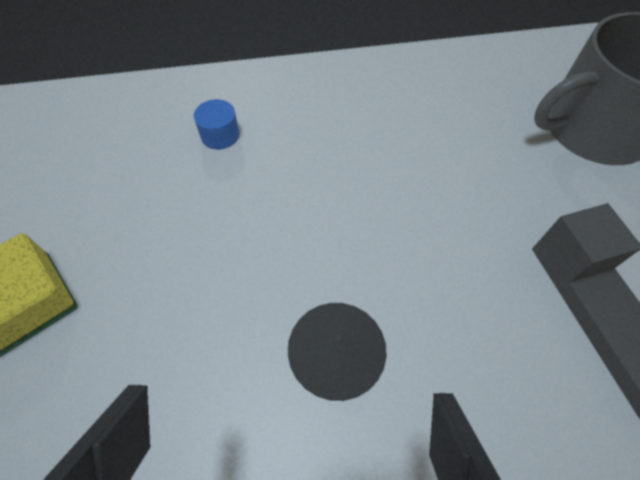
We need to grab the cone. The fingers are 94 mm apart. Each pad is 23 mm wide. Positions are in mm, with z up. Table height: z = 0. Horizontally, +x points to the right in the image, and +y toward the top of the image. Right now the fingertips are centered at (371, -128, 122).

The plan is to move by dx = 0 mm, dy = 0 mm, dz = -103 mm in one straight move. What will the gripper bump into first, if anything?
Nothing

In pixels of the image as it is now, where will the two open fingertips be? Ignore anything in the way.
(214, 444) and (387, 448)

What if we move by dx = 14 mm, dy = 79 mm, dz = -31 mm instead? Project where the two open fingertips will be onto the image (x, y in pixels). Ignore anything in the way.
(232, 252) and (424, 257)

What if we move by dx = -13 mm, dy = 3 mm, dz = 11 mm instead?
(98, 402) and (395, 410)

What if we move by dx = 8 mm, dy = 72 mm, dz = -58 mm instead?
(228, 288) and (404, 292)

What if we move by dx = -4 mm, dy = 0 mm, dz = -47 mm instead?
(178, 432) and (397, 438)

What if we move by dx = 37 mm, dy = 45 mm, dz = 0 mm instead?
(268, 292) and (511, 297)

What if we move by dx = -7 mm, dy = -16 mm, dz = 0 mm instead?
(116, 470) and (414, 479)

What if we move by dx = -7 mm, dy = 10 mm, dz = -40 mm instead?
(168, 403) and (388, 409)

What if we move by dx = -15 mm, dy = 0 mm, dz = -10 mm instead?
(117, 420) and (381, 427)
